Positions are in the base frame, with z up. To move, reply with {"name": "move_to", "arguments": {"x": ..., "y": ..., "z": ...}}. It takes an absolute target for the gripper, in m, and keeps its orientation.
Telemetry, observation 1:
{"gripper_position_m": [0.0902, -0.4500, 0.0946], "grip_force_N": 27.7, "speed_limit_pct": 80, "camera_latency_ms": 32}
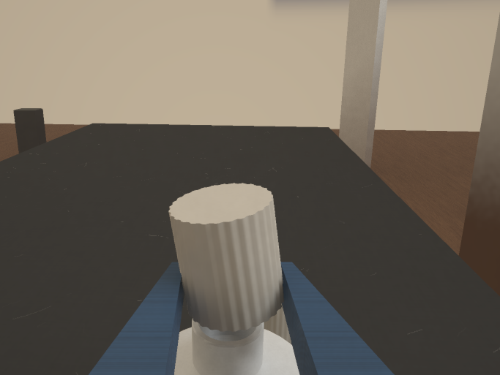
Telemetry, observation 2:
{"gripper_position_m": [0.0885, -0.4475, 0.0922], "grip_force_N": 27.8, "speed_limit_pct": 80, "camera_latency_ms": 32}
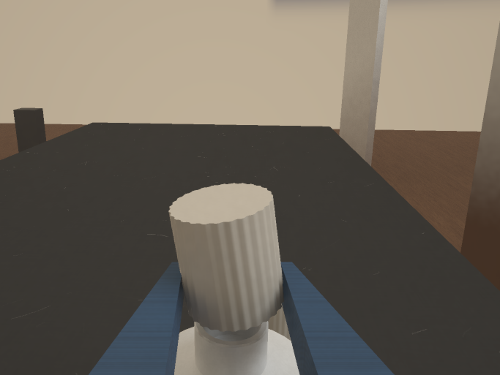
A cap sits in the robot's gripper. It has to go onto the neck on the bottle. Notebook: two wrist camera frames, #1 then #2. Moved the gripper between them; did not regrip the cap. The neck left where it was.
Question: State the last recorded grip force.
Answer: 27.8 N
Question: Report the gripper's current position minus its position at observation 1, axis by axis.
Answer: [-0.0017, 0.0025, -0.0024]
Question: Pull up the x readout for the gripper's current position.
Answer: 0.0885
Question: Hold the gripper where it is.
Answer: {"name": "move_to", "arguments": {"x": 0.0885, "y": -0.4475, "z": 0.0922}}
